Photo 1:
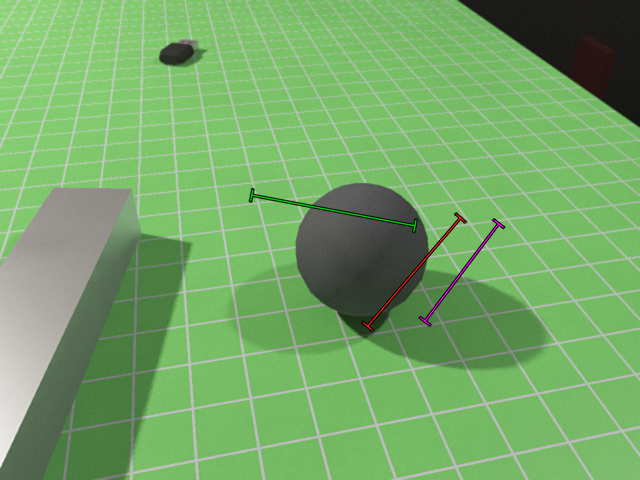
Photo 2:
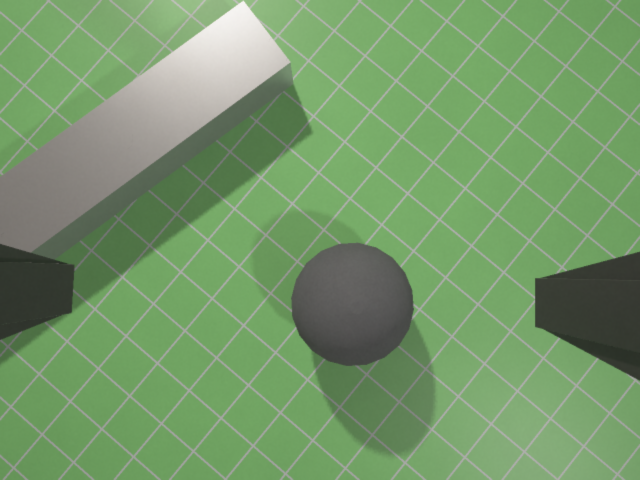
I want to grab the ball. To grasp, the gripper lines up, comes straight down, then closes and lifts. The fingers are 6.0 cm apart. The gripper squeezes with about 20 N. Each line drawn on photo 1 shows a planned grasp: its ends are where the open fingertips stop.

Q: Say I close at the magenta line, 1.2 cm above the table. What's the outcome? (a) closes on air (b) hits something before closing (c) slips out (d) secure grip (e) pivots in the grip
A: a
